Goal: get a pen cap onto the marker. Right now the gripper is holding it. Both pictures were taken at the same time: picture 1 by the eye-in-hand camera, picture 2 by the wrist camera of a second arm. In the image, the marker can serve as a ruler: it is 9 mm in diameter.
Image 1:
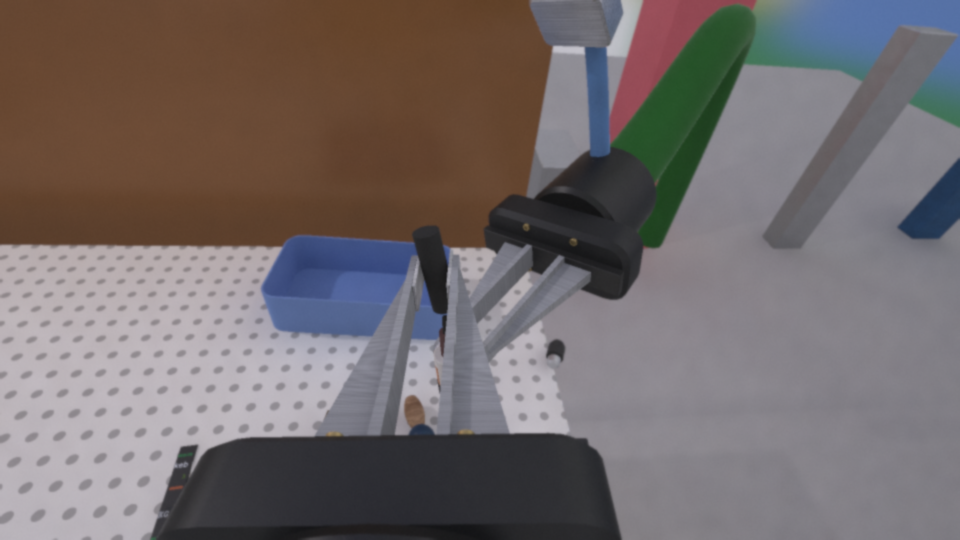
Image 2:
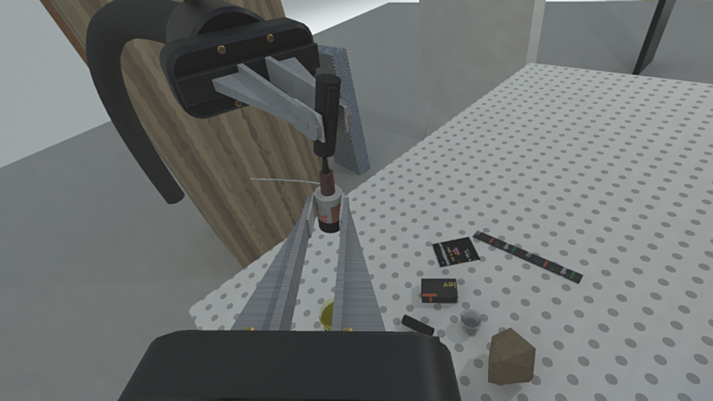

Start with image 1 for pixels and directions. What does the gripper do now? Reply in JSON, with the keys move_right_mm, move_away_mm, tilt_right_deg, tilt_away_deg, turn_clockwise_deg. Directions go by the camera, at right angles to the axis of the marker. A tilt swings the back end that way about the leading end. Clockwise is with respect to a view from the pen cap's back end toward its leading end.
{"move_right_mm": -0.6, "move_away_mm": -1.2, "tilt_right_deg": 6, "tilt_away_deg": -5, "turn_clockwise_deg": 0}
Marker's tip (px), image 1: (444, 316)
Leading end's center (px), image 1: (444, 306)
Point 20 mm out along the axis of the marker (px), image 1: (440, 284)
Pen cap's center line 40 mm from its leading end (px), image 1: (426, 233)
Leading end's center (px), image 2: (324, 151)
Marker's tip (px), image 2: (324, 158)
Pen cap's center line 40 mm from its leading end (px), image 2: (328, 80)
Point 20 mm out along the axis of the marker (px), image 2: (321, 126)
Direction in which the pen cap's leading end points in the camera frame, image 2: [-0.11, 0.75, 0.65]
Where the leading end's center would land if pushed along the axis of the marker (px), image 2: (325, 159)
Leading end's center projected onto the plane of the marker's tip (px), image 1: (445, 314)
